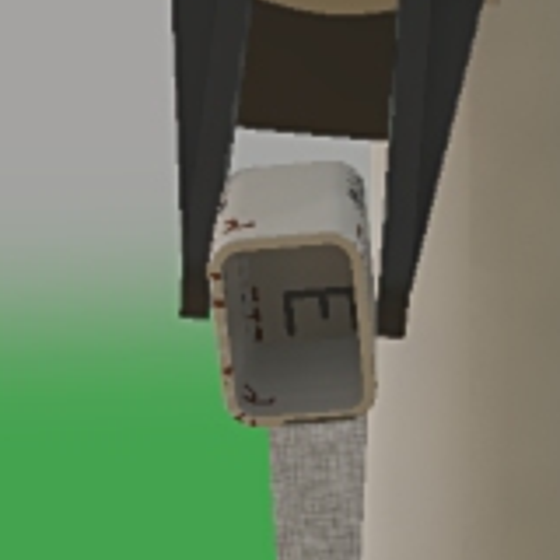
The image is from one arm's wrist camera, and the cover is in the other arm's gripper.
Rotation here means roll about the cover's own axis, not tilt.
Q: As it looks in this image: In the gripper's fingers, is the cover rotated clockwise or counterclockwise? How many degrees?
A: 10.6 degrees counterclockwise
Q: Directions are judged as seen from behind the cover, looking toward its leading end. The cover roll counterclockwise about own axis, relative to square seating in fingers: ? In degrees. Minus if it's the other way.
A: -10.6
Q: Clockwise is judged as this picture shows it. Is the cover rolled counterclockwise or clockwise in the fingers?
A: counterclockwise
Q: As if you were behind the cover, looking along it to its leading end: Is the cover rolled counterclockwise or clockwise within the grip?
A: clockwise
